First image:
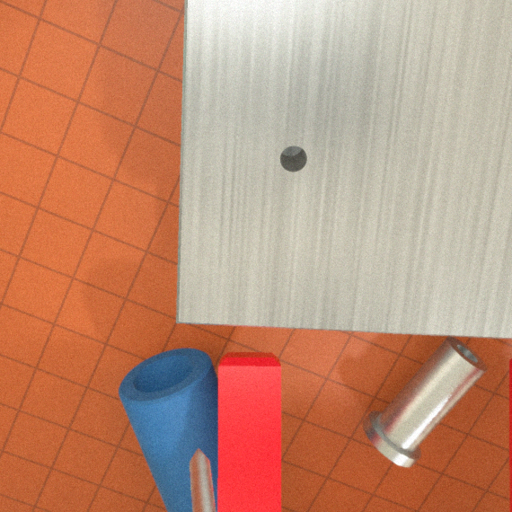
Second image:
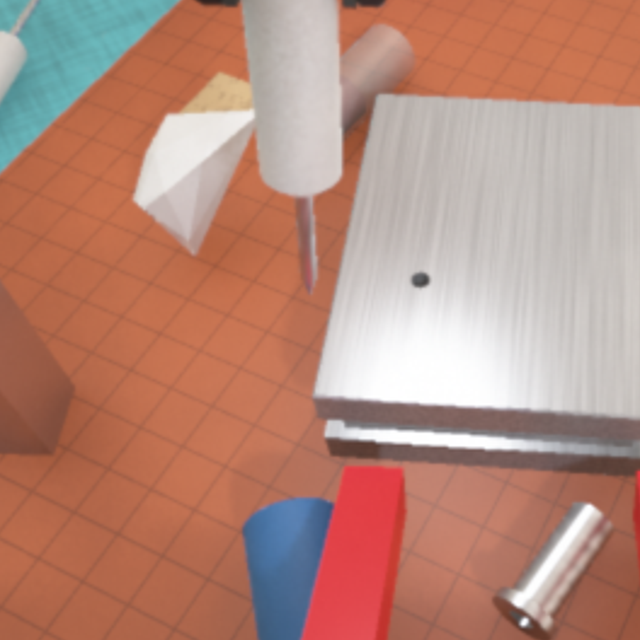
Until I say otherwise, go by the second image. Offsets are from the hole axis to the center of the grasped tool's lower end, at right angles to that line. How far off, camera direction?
22.2 mm too close to the camera.
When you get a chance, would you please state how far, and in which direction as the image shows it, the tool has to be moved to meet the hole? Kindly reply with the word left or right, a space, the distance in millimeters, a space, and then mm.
right 17.8 mm
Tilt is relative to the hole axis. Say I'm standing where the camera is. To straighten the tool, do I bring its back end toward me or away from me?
Toward
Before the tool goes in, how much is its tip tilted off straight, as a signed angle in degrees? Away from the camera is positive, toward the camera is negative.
-7°
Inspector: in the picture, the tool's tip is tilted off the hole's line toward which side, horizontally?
Left
